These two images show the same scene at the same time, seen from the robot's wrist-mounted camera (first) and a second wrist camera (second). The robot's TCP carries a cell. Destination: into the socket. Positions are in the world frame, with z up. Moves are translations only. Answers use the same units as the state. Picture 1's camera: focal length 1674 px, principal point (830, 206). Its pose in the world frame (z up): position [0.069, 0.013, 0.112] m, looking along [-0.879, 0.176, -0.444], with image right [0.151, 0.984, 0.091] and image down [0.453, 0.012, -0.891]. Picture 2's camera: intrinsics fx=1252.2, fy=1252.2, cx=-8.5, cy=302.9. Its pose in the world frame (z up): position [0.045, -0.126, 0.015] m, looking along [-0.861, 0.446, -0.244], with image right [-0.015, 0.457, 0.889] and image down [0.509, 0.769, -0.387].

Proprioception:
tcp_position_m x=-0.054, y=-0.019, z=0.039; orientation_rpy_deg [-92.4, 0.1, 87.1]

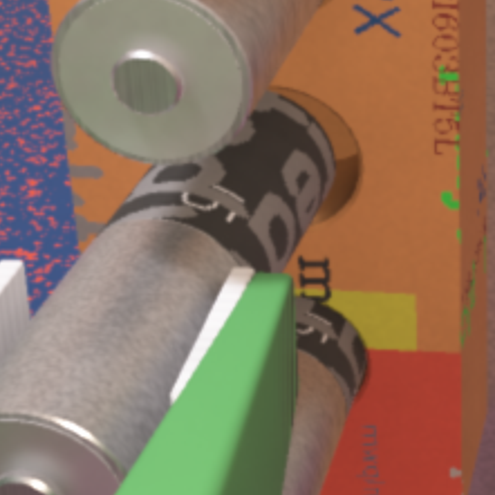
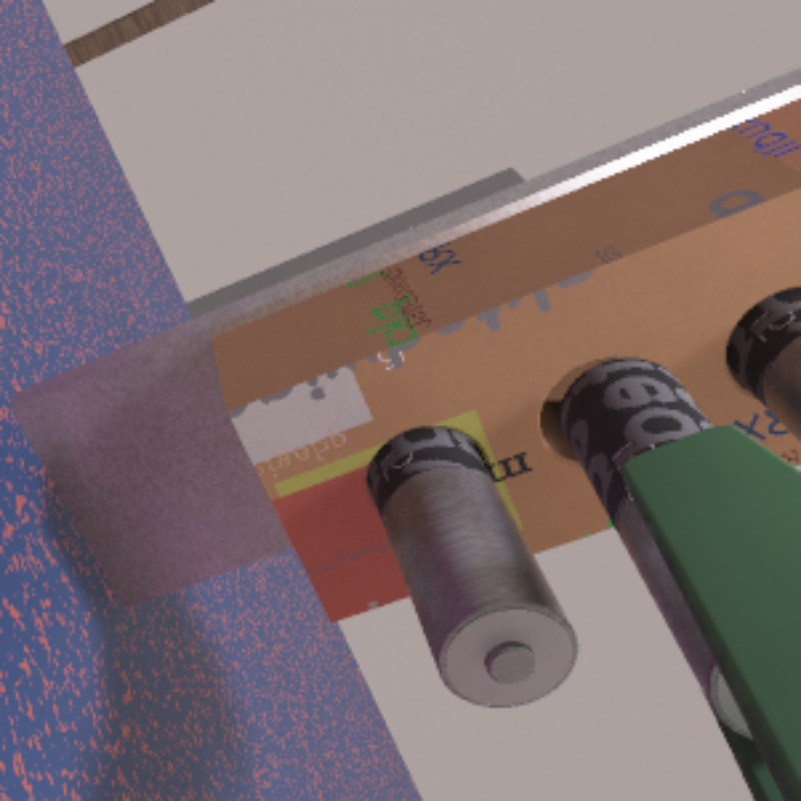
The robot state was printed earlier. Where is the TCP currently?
x=-0.054, y=-0.019, z=0.039
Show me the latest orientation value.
[-92.4, 0.1, 87.1]
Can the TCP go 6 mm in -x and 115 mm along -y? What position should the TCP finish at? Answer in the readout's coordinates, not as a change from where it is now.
x=-0.060, y=-0.134, z=0.039
